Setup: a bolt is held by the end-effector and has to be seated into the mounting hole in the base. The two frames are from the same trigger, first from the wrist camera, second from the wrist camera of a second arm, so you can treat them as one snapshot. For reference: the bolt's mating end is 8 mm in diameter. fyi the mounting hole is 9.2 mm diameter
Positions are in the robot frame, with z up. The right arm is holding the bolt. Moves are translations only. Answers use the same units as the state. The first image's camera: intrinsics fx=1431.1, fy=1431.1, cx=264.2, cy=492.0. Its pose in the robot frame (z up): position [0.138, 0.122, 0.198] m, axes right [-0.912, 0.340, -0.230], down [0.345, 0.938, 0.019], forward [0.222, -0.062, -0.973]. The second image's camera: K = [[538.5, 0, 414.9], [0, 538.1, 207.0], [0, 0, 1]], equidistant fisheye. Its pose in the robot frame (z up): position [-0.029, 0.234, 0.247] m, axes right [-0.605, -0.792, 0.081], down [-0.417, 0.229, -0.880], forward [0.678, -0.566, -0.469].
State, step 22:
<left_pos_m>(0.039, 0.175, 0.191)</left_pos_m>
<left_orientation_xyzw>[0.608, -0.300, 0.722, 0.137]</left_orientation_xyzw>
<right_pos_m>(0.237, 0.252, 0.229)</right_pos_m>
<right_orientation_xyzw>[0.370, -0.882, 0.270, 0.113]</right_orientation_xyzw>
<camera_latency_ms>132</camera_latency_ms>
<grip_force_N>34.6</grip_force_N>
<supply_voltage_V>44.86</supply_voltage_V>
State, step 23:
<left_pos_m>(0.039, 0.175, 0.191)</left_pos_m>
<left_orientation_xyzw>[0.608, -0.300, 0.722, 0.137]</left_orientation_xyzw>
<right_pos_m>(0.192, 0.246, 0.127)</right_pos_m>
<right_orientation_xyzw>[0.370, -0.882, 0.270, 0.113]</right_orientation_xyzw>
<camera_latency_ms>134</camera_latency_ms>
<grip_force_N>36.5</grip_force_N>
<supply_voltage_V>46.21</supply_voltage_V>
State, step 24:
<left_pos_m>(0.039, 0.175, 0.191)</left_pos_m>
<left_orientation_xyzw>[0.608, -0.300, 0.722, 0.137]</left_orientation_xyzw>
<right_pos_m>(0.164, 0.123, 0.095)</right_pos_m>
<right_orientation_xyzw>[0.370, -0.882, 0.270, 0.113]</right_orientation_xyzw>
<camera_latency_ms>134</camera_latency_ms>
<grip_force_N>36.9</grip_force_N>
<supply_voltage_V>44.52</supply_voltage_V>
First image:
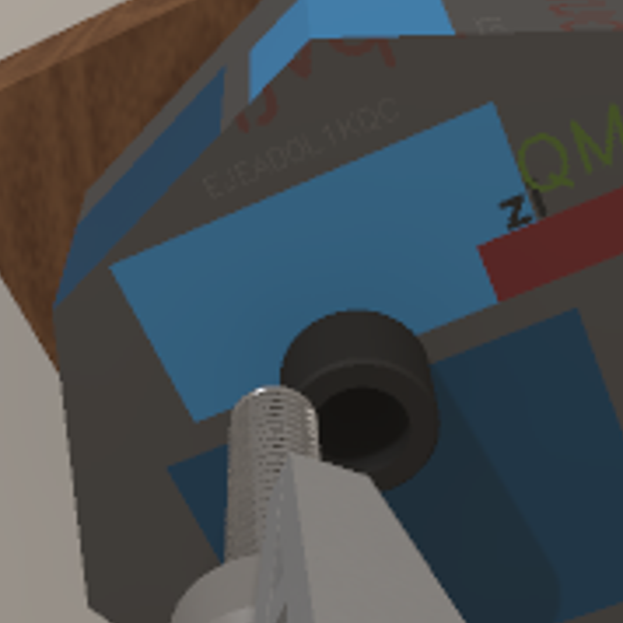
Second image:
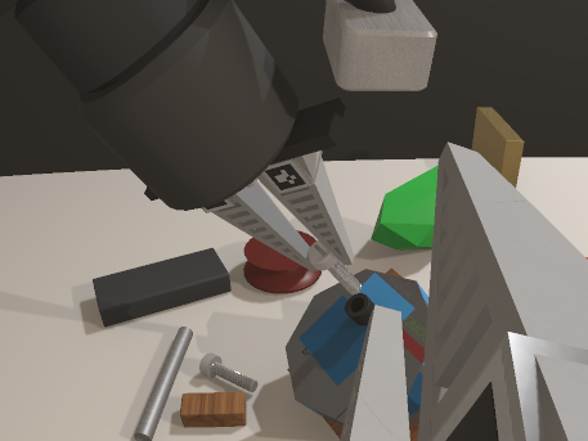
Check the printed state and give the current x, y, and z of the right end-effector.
(0.164, 0.123, 0.095)
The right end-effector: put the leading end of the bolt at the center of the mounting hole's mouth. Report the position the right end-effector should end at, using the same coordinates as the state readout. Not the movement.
(0.158, 0.126, 0.089)
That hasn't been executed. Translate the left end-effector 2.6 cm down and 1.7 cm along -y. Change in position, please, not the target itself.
(0.000, -0.017, -0.026)
